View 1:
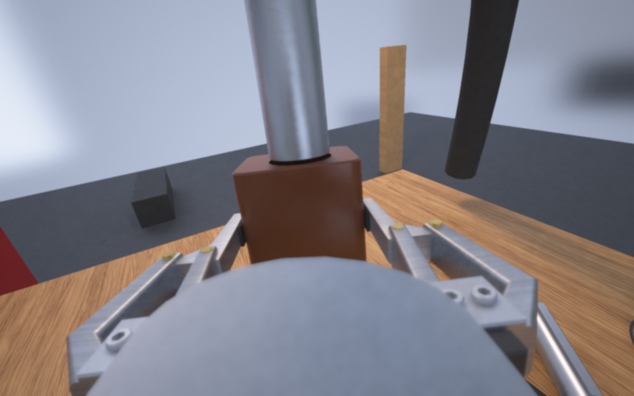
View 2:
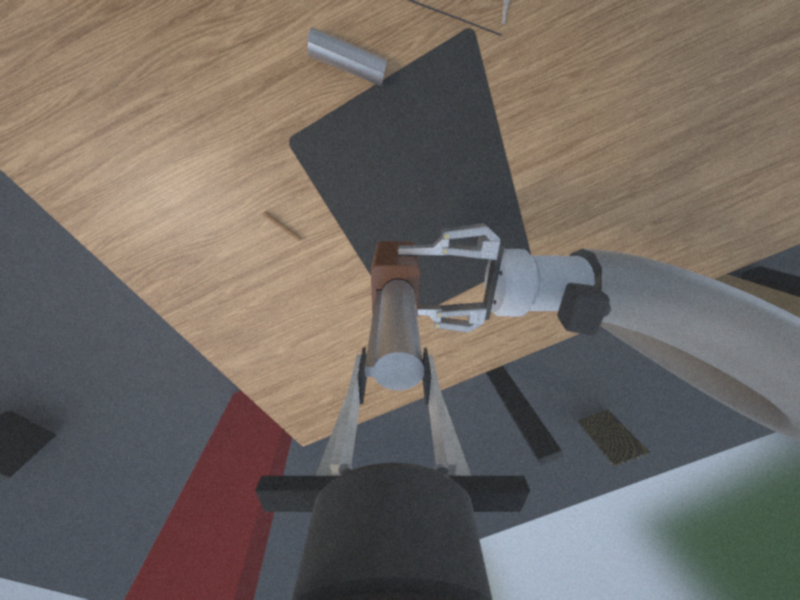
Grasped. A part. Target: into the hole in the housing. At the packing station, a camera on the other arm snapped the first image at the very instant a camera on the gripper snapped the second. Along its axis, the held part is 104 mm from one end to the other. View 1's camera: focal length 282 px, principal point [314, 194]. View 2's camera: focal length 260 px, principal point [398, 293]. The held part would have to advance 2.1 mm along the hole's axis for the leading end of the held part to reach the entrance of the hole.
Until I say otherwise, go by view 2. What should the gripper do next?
It's lined up and straight, so slide it straight in.
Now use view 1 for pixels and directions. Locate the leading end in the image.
[299, 154]
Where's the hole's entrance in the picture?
[300, 158]
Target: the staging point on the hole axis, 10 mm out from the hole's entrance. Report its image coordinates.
[297, 139]
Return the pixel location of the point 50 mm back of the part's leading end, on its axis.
[286, 48]
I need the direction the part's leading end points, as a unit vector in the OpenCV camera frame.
[0.11, 0.95, 0.31]
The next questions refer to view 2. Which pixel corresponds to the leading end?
[397, 294]
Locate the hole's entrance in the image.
[397, 293]
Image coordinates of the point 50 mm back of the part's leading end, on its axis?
[398, 323]
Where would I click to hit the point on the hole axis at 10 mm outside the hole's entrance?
[398, 298]
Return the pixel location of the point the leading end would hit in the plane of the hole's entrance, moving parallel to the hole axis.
[397, 293]
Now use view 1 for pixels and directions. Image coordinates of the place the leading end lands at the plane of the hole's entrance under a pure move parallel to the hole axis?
[300, 158]
